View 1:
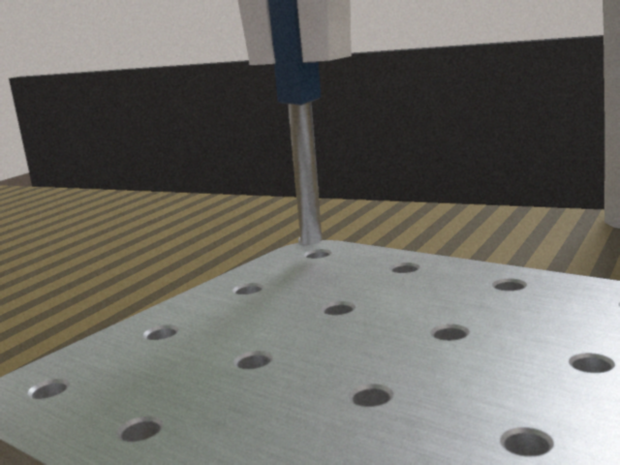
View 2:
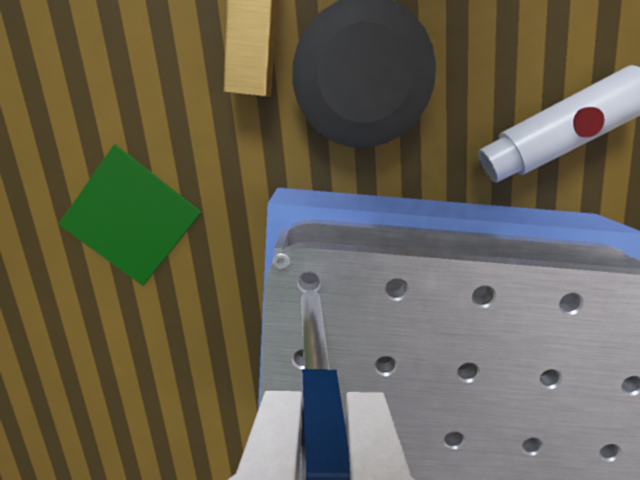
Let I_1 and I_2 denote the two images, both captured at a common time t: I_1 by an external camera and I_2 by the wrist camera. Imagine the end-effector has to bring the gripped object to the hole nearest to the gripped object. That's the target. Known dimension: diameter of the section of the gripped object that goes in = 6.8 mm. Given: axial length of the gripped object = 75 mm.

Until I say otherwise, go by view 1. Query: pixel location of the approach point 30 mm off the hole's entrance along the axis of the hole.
(308, 161)

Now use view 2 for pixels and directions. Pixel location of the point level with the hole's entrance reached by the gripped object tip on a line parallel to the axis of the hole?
(311, 291)

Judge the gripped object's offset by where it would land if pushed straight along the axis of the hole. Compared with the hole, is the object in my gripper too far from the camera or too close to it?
It's too far from the camera.

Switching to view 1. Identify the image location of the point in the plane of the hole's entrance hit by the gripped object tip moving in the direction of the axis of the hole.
(313, 257)

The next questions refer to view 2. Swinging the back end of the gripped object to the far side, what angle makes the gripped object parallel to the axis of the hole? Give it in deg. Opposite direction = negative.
-4

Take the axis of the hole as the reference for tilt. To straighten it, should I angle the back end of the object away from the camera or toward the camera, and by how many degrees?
Toward the camera, 4 degrees

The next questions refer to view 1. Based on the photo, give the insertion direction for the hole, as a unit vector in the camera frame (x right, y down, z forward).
[0.10, 0.95, 0.29]

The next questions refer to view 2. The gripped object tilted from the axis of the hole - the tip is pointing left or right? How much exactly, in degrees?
left, 5°

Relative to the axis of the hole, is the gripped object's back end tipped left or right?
right

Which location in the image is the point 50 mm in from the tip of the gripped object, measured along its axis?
(319, 398)

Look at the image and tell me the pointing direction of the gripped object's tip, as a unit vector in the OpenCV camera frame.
[-0.06, -0.35, 0.93]

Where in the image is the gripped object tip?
(310, 298)

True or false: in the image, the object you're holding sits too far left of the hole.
False

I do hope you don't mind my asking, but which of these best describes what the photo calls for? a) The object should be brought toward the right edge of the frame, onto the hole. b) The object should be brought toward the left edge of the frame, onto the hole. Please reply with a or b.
b

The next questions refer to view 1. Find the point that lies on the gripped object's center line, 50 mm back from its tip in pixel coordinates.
(297, 80)

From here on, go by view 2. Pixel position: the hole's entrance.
(309, 282)

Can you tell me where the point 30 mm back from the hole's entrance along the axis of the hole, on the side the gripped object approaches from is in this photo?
(305, 321)

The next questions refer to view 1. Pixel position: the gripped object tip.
(311, 240)

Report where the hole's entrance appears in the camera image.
(317, 253)

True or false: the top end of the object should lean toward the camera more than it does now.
False

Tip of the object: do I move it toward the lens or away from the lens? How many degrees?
Toward the lens, 6°

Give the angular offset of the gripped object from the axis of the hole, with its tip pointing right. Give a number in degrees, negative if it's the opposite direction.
-1
